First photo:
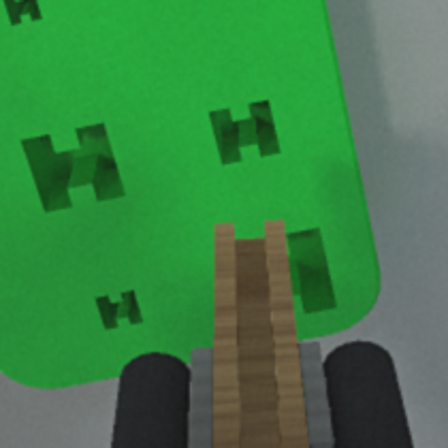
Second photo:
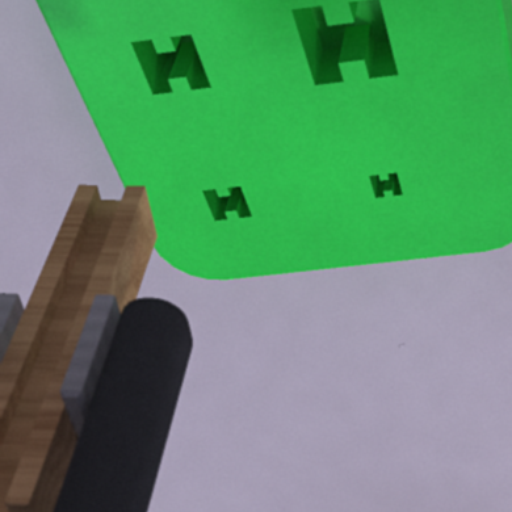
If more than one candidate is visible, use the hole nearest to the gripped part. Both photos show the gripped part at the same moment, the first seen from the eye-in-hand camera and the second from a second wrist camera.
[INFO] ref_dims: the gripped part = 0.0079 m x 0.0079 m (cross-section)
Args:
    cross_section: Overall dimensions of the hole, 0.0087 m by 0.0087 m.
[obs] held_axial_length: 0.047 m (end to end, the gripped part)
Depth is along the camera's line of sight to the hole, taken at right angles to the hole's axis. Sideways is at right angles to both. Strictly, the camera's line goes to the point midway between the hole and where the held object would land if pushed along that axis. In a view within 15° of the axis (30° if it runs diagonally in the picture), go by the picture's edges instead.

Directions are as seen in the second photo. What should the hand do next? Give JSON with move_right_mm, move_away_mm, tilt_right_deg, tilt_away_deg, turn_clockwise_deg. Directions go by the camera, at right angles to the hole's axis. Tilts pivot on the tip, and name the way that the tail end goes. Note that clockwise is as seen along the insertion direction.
{"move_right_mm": -0.4, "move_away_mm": -0.5, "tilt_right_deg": 0, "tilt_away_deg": 0, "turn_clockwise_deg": -10}
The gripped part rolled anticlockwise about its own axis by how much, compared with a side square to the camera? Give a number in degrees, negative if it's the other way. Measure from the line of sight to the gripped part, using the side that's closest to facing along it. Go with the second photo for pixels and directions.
27
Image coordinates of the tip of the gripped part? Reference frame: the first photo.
[250, 250]
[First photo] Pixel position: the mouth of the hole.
[245, 132]
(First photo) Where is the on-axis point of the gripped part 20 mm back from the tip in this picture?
[256, 363]
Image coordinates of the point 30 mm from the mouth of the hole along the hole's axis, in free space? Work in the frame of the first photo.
[251, 248]
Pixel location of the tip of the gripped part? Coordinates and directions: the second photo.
[119, 210]
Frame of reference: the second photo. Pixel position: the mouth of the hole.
[171, 65]
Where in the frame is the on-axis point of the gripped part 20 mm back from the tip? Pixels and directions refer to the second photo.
[74, 325]
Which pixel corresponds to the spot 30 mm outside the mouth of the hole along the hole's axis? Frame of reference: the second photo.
[119, 199]
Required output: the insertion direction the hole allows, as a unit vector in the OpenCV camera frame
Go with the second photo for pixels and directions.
[0.00, -0.69, 0.72]
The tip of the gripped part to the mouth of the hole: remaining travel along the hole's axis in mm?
31.4 mm
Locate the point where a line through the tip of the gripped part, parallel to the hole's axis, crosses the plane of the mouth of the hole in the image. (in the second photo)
[173, 68]
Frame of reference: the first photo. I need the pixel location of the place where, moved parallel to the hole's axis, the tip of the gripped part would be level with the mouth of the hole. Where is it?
[244, 129]
